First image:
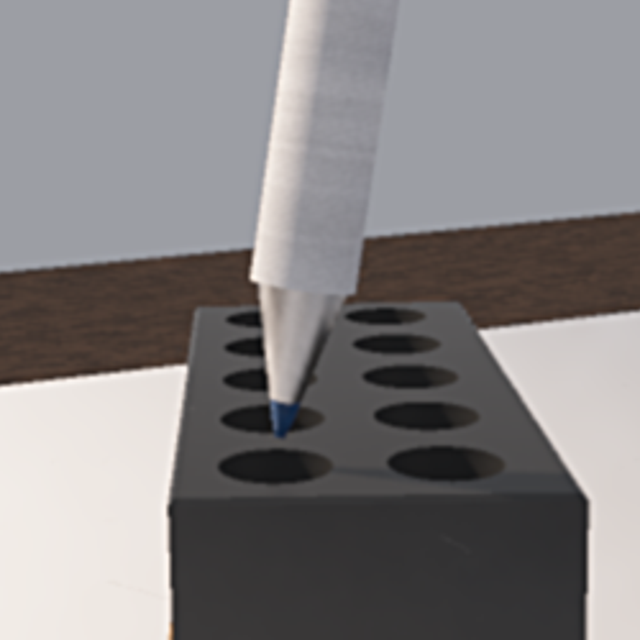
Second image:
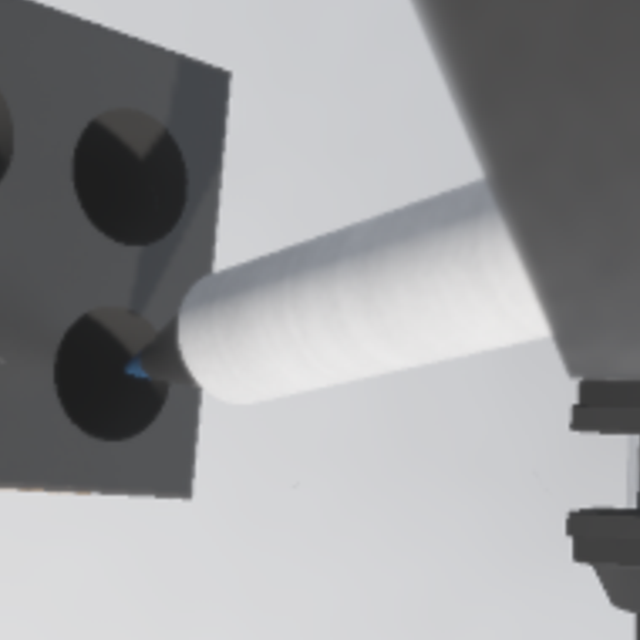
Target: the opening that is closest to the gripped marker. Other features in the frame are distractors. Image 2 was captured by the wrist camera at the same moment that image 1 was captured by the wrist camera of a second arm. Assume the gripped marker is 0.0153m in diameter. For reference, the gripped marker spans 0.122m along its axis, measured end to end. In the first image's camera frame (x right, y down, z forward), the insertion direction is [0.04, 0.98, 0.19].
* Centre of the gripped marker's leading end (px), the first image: (280, 437)
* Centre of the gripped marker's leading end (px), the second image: (131, 368)
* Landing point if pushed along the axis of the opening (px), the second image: (111, 367)
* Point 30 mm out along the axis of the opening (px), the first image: (271, 266)

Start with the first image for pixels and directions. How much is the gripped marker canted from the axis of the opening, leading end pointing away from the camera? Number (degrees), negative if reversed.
-4.8

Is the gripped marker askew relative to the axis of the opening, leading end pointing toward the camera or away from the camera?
Toward

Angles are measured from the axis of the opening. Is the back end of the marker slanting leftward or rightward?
It slants rightward.

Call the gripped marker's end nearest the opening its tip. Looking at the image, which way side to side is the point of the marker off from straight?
Left
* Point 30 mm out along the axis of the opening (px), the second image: (267, 381)
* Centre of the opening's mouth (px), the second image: (114, 374)
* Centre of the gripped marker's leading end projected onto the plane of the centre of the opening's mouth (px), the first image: (281, 464)
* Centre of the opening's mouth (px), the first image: (275, 465)
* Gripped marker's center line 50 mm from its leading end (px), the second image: (392, 292)
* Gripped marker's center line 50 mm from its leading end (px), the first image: (330, 99)
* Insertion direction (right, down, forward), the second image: [-0.76, -0.09, 0.64]

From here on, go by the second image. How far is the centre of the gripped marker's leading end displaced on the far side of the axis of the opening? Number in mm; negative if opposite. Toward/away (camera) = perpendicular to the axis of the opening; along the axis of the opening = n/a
-0.4

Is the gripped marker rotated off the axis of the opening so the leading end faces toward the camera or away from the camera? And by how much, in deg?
Away, 3.9 degrees

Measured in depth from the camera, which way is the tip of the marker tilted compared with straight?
Away from the camera
